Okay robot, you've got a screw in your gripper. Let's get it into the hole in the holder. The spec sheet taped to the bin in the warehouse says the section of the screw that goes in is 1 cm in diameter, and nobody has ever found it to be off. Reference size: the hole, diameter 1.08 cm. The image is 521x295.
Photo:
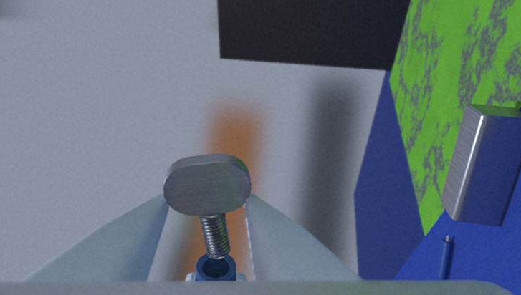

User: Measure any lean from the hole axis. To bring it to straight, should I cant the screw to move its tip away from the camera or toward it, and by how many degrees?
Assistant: Tip away from the camera, 2°
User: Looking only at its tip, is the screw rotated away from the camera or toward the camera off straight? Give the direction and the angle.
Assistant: Toward the camera, 2°
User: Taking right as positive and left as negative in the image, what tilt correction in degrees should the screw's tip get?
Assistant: -8°
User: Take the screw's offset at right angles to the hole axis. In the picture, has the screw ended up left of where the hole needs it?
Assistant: No
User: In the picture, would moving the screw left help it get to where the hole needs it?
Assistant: Yes
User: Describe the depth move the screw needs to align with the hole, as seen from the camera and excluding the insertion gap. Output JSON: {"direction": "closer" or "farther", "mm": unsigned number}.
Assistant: {"direction": "closer", "mm": 0.9}
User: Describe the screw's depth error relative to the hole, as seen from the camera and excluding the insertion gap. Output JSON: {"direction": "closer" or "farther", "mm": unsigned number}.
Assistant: {"direction": "farther", "mm": 0.9}
